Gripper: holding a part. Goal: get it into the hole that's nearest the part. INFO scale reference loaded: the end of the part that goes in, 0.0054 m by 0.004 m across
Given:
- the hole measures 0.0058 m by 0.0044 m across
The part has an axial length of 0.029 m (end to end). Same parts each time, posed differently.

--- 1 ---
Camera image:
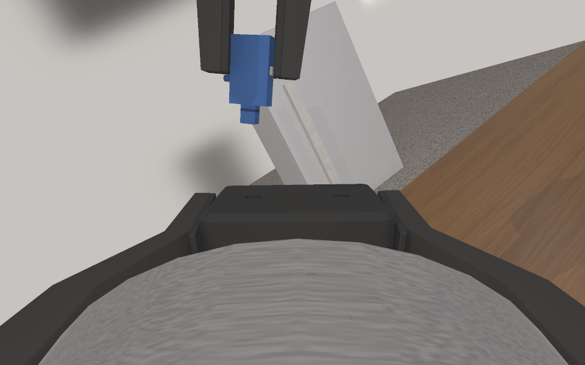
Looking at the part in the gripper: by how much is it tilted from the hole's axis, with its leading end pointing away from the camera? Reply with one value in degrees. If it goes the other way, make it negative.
1
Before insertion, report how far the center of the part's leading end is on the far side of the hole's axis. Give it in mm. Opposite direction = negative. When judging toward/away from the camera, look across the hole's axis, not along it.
0.0

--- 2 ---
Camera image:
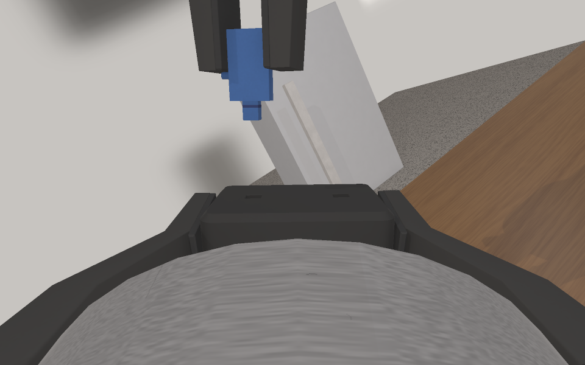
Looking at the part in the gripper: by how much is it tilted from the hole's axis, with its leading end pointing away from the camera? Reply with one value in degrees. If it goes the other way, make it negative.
0
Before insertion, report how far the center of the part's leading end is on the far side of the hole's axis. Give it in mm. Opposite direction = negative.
-2.4

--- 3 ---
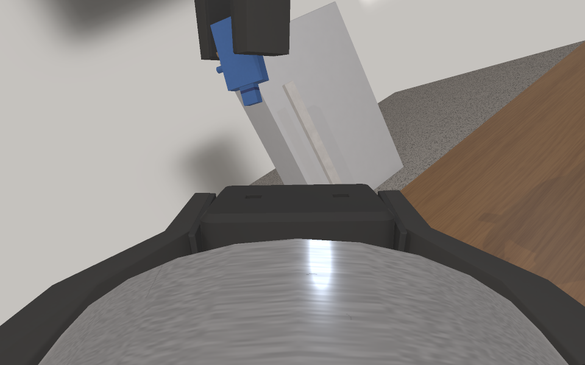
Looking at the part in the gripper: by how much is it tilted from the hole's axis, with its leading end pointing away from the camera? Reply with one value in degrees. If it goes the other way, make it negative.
-7
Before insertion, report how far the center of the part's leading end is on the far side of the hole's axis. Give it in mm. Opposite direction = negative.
0.7

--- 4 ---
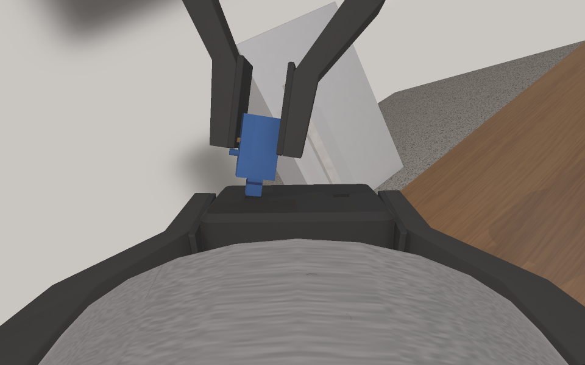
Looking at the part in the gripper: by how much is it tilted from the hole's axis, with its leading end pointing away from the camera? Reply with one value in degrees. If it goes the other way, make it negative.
-4
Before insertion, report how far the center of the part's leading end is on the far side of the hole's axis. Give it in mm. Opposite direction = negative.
-1.9

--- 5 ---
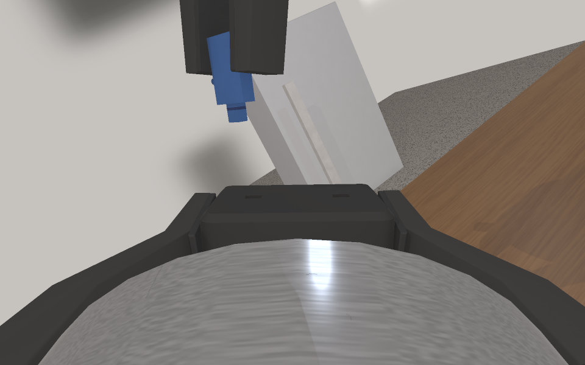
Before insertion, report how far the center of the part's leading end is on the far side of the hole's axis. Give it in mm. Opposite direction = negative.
1.3

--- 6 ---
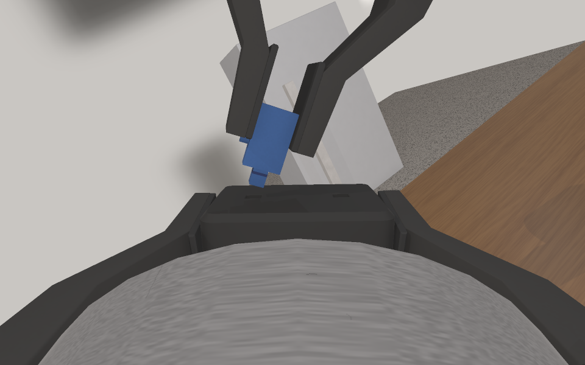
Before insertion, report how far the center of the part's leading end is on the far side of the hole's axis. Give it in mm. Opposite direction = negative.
-1.5

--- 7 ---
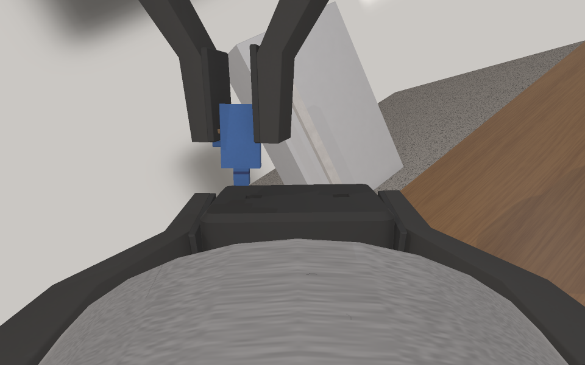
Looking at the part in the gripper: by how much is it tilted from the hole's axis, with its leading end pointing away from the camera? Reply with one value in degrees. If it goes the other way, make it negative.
-3
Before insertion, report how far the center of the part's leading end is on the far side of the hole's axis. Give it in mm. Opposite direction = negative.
-0.7

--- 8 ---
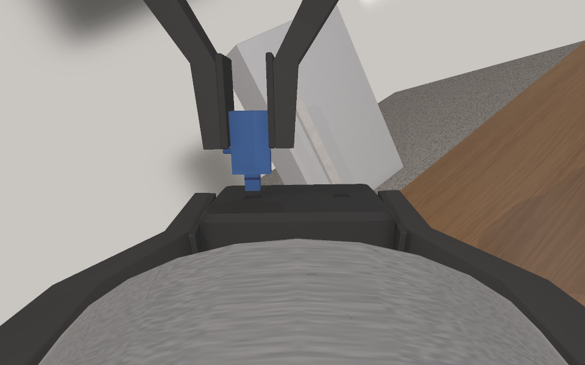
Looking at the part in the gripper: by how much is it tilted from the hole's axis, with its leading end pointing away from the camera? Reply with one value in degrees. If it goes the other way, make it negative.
0
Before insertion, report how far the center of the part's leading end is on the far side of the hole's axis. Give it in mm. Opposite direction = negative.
0.0
